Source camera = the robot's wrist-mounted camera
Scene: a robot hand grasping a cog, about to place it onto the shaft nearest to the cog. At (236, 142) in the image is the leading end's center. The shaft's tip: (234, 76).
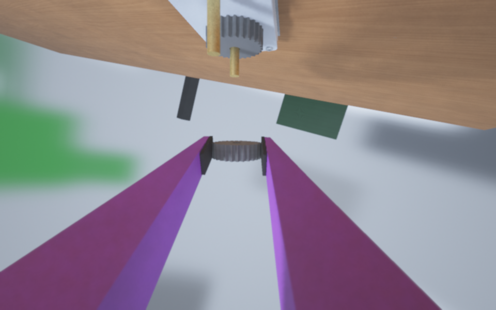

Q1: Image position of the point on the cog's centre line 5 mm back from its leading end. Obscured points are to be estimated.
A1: (236, 150)

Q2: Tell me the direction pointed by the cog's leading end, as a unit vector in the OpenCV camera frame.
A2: [0.01, -0.99, -0.15]

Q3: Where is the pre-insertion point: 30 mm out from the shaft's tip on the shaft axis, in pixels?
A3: (234, 127)

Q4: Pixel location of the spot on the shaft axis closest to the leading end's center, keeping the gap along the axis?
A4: (234, 143)

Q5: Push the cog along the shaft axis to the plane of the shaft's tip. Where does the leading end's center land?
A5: (237, 81)

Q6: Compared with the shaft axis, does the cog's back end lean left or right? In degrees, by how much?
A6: Right, 0.3°

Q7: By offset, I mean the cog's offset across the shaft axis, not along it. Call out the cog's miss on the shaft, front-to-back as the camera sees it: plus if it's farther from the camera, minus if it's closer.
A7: +11.7 mm

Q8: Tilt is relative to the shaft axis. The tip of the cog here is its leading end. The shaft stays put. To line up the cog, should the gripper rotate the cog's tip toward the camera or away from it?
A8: Rotate the tip 2.3° away from the camera.

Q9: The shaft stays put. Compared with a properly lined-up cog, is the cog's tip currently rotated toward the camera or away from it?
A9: The tip is rotated 2.3° toward the camera.

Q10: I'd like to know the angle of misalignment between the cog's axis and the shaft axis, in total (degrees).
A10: 2.3°
